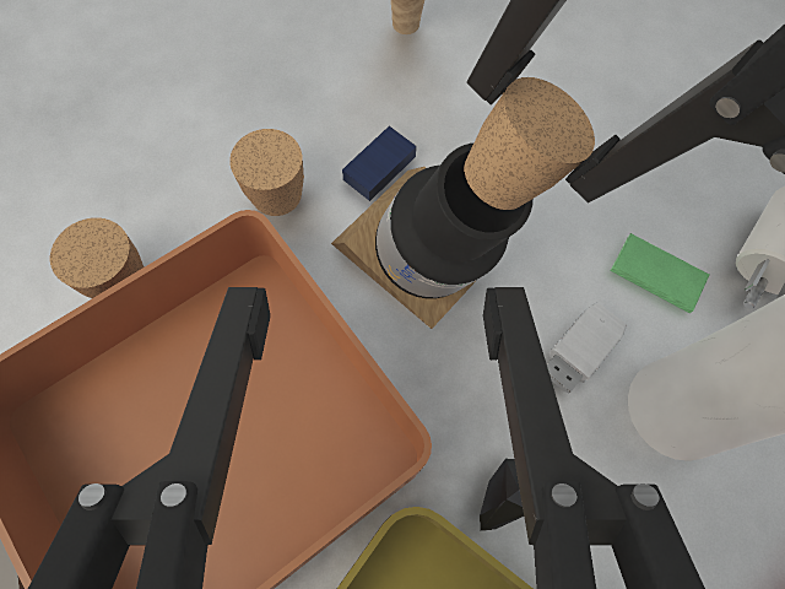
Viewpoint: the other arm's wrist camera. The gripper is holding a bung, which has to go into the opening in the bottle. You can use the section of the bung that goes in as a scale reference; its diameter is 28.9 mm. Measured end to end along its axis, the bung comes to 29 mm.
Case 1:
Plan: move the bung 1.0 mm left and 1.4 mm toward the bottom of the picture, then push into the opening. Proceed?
No. Tilt the bung's rear end 10.7 degrees left and 15.4 degrees toward the bottom of the picture, pivoting on its leading end. Then make that move, and push it straight in.
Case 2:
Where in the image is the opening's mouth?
[485, 190]
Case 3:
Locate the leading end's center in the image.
[496, 179]
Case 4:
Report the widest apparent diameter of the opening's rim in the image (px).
87
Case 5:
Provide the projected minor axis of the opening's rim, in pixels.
77
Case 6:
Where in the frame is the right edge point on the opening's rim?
[526, 193]
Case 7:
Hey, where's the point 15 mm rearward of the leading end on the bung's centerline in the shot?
[522, 150]
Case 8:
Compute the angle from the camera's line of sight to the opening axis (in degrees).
29.6
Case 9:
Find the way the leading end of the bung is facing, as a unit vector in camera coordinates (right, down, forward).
[-0.39, 0.43, 0.81]
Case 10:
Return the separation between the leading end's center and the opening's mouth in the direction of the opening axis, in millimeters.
6.7
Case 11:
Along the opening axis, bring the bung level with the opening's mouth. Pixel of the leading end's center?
[488, 186]
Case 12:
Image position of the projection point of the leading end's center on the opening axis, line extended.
[493, 183]
